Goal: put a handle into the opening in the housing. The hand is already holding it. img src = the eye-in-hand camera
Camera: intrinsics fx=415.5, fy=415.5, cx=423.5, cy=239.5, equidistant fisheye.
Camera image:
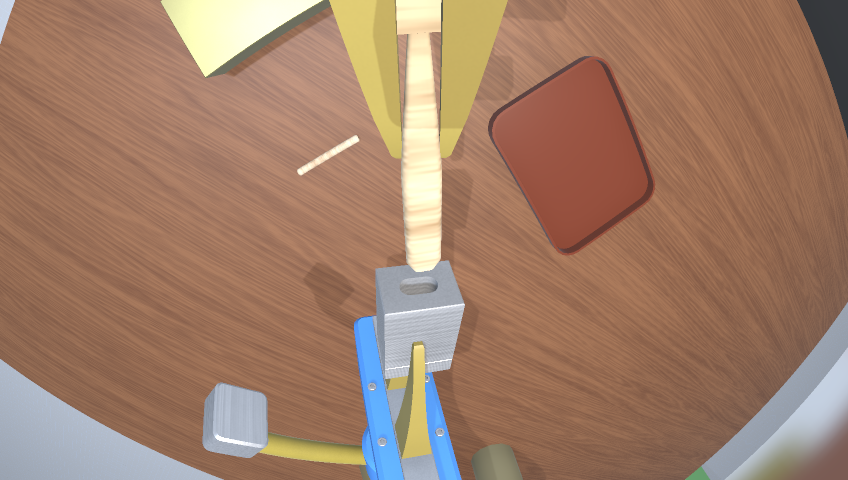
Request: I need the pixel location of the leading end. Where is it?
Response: [423, 267]
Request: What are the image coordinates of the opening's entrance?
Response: [418, 285]
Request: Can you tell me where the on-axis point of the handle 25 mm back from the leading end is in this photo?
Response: [422, 204]
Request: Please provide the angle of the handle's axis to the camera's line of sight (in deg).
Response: 43.9
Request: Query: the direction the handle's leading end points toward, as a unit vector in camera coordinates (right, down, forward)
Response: [0.02, 0.74, 0.67]
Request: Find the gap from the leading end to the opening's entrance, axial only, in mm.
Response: 14.8
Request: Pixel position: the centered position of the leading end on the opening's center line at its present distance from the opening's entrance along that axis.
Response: [421, 255]
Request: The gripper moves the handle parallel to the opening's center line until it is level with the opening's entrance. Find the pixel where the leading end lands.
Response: [420, 297]
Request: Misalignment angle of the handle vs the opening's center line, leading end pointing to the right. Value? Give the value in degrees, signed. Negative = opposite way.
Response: 4.8
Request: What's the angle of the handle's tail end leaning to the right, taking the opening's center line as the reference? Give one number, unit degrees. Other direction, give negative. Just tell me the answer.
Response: -4.8
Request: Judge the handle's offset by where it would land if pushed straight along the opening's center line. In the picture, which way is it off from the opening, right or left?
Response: right
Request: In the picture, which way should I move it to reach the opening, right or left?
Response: left
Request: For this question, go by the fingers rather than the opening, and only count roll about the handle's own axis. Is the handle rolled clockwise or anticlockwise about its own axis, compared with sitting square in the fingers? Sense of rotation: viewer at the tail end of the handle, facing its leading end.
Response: Anticlockwise
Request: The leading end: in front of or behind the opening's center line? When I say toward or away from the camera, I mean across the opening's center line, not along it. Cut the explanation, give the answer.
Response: In front
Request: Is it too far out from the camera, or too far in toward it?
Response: Too far in toward the camera, 5.3 mm.
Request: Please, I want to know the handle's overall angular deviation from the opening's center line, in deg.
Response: 4.8
